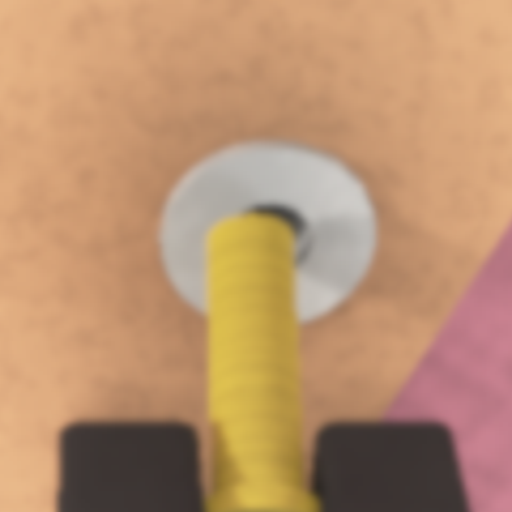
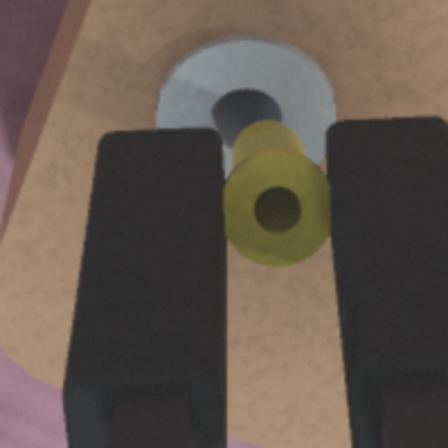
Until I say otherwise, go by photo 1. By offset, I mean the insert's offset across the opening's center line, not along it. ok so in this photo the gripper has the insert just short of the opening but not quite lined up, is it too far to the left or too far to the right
too far to the left
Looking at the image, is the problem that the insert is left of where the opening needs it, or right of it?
It's left of it.
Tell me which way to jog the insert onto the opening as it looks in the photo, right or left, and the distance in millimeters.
Right, 1.6 millimeters
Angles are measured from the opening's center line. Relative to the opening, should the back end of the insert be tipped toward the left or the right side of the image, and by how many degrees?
Toward the right side, 5.8 degrees
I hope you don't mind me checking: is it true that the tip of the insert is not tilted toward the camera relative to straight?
No
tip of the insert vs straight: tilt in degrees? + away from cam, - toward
-21.2°
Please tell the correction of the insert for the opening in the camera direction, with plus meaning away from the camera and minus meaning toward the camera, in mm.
+2.7 mm
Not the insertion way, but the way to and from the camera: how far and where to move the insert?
2.7 mm farther from the camera
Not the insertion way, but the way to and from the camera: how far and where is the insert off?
2.7 mm too close to the camera
